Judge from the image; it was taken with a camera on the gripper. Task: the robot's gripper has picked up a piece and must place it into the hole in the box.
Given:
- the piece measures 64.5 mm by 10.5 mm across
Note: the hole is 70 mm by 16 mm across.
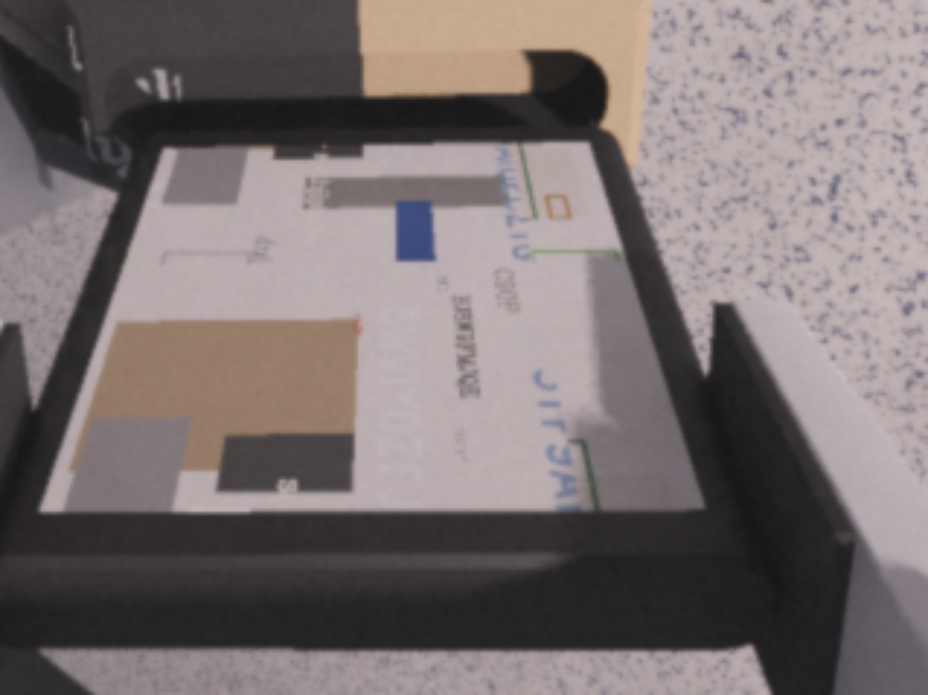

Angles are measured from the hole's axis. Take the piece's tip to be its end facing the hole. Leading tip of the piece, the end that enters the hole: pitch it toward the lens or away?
Toward the lens
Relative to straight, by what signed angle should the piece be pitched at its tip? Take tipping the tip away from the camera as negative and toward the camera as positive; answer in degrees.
+2°
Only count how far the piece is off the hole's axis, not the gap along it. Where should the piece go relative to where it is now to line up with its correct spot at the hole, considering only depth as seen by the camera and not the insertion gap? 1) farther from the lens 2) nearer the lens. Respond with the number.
2
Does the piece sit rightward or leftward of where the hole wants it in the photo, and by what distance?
Rightward, 2.8 mm
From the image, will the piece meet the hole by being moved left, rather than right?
Yes
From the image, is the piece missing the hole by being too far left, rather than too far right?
No
